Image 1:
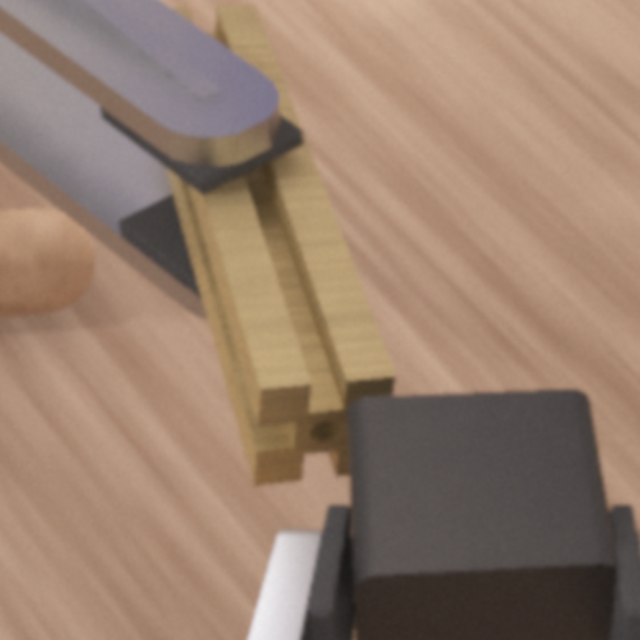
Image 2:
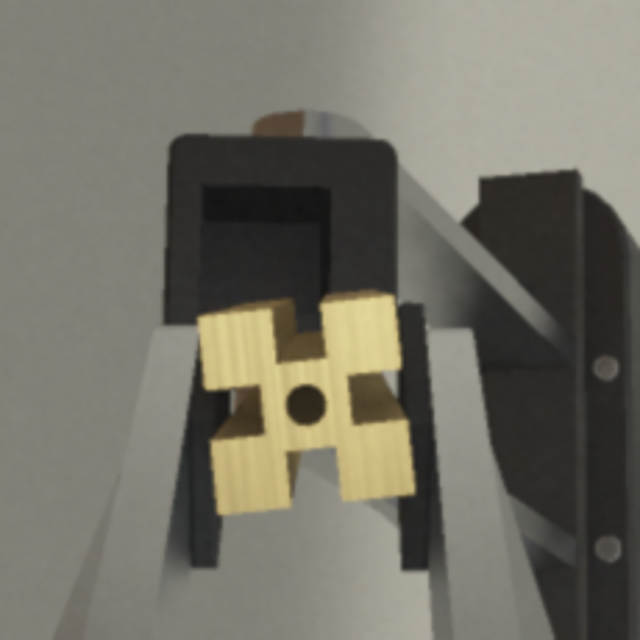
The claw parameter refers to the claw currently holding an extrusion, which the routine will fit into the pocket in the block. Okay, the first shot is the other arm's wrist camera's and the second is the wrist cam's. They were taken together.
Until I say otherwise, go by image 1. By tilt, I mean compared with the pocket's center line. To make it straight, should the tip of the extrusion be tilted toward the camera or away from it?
The tip should be tilted 4° away from the camera.
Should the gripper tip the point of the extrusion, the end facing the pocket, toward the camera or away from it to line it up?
Away from it
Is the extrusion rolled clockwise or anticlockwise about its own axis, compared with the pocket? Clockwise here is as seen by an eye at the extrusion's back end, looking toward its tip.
anticlockwise
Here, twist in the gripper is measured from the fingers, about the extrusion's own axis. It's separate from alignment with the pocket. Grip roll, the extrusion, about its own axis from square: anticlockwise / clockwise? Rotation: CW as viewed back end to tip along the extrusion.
anticlockwise
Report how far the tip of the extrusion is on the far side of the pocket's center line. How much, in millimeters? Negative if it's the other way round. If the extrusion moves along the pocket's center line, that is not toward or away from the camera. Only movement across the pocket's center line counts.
-6.6
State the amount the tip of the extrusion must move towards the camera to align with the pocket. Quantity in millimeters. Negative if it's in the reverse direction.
-6.6
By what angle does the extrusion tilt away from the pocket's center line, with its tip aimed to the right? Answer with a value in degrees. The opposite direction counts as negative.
12
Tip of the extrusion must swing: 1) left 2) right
1
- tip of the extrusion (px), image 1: (324, 431)
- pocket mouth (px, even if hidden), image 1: (451, 484)
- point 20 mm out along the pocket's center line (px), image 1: (439, 355)
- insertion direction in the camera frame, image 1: [0.09, 0.74, -0.66]
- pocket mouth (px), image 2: (265, 248)
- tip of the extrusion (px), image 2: (316, 359)
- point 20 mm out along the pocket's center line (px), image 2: (272, 210)
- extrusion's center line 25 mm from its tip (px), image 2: (314, 370)
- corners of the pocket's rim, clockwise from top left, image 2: (202, 184), (331, 187), (330, 314), (198, 311)
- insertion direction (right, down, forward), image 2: [-0.08, 0.28, 0.96]
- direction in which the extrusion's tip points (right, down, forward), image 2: [-0.01, 0.09, 1.00]
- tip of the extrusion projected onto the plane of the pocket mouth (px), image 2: (314, 364)
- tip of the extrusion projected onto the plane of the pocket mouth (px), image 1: (324, 455)
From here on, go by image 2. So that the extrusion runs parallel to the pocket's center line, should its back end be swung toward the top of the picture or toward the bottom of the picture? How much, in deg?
up, 12°
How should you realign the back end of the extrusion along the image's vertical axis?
Tilt it up
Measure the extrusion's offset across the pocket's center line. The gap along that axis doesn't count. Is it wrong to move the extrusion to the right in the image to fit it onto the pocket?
Yes
